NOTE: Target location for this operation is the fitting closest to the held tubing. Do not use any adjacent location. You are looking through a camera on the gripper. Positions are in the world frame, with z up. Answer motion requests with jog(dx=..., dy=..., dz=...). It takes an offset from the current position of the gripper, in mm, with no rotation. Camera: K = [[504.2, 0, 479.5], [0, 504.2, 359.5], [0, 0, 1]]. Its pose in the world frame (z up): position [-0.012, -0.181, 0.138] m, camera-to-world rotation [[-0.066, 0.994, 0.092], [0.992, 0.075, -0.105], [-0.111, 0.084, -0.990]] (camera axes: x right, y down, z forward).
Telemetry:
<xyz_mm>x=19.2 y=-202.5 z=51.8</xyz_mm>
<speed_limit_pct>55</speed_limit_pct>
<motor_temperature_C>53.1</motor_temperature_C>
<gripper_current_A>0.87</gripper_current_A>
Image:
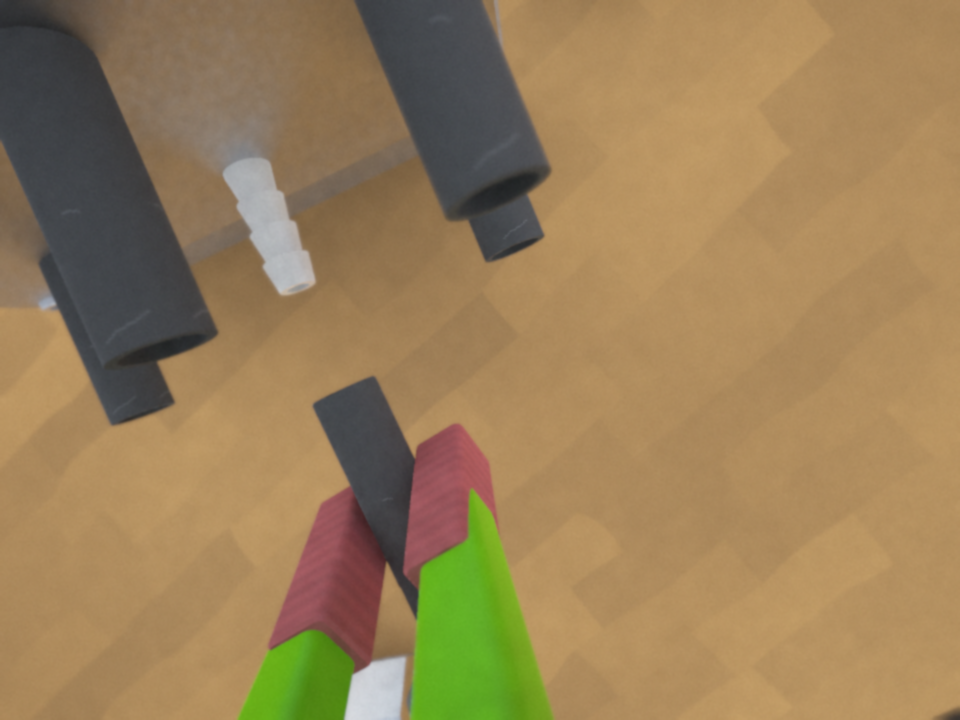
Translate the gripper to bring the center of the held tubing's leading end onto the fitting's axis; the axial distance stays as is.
jog(dx=2.0, dy=-3.9, dz=-9.6)
